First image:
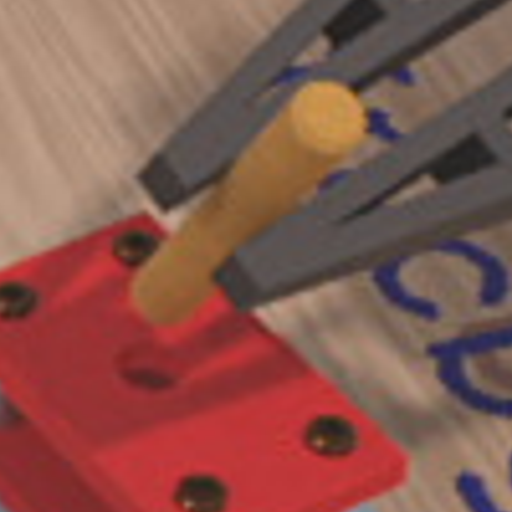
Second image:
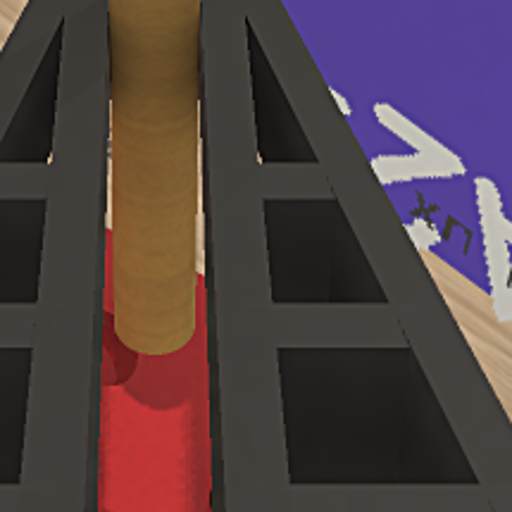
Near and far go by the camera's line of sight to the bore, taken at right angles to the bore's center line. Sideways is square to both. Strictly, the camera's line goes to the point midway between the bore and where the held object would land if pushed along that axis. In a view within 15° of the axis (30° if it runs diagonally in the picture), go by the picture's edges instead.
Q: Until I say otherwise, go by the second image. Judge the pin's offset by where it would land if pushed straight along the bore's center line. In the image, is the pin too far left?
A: No
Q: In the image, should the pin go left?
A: Yes
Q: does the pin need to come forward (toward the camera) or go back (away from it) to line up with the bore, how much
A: back, 0.8 mm
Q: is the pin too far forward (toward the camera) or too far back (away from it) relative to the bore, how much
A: too far forward, 0.8 mm
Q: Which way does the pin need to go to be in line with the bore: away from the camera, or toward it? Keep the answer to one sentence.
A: It needs to go away from the camera.
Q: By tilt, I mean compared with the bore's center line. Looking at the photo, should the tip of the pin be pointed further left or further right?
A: It should be pointed further left.
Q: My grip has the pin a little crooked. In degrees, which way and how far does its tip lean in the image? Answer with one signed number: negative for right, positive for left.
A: -29°
